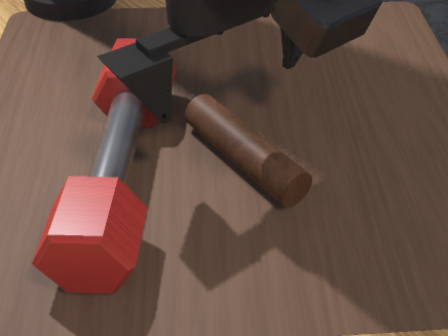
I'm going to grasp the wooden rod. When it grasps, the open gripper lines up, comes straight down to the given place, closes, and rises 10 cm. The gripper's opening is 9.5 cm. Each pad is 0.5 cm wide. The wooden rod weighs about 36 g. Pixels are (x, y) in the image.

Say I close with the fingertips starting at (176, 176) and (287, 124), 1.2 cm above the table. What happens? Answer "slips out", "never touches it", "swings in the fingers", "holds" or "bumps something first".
holds
